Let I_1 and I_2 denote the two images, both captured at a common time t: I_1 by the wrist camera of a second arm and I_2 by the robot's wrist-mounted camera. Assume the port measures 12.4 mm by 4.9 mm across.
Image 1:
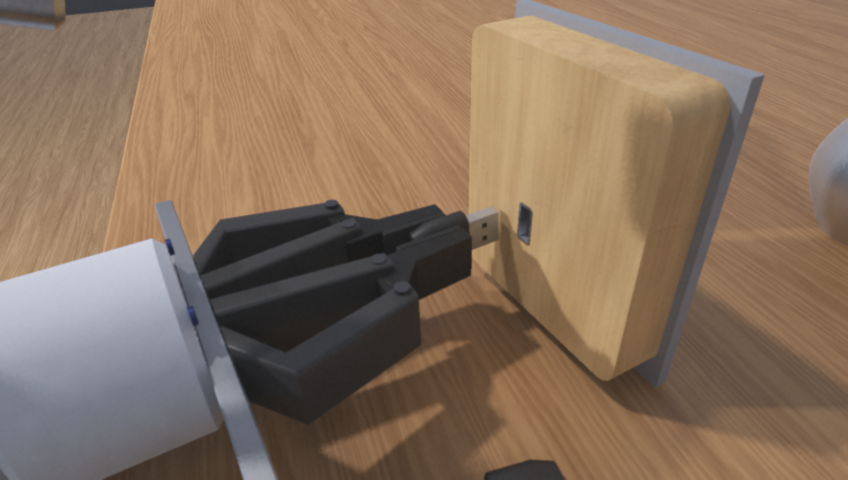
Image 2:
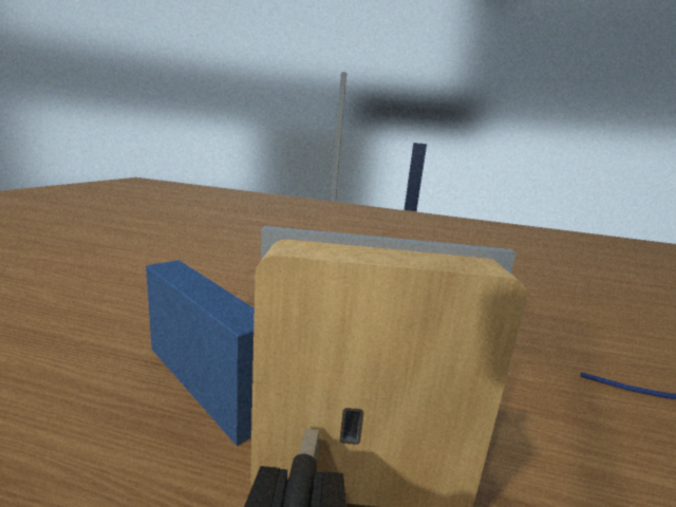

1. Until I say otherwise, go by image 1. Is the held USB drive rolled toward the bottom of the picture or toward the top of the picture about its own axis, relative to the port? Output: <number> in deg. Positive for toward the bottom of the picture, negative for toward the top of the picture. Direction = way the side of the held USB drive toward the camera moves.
-1
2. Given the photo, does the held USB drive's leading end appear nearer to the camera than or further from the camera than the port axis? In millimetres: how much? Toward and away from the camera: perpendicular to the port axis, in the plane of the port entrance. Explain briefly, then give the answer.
Image 1: tip at (495, 223), port at (524, 224)
Image 2: tip at (311, 442), port at (351, 426)
Let g be the gap along the axis, d the offset away from image 1's camera, and s the offset downward in image 1
s ≈ -3.6 mm
In image 1 it looks 9.2 mm out along the axis: 0.84 g + 0.54 d + 0.01 s = 9.2
In image 2 it looks -13.3 mm across the axis (right is positive): -0.82 d + 0.57 s = -13.3
Solving: g = 2.2 mm, d = 13.7 mm
Answer: Further, 13.7 mm
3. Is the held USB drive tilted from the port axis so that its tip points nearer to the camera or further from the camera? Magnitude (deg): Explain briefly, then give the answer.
If it were straight, the held USB drive would be seen about 60° from end-on
It's seen about 65° from end-on
Its back end leans 65 - 60 = 5° further from the camera, so its tip points nearer to the camera
Answer: Nearer, 5 degrees
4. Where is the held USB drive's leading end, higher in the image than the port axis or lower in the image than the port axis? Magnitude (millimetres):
Higher, 3.6 mm
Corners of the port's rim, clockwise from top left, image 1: (521, 204), (530, 211), (527, 243), (518, 236)
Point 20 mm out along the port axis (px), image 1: (473, 242)
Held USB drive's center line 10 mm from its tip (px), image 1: (470, 232)
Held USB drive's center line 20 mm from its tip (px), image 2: (299, 501)
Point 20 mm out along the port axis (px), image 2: (351, 479)
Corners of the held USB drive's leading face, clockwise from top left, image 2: (305, 427), (318, 429), (317, 457), (304, 455)
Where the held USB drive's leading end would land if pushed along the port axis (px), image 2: (312, 437)
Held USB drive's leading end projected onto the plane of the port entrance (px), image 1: (500, 221)
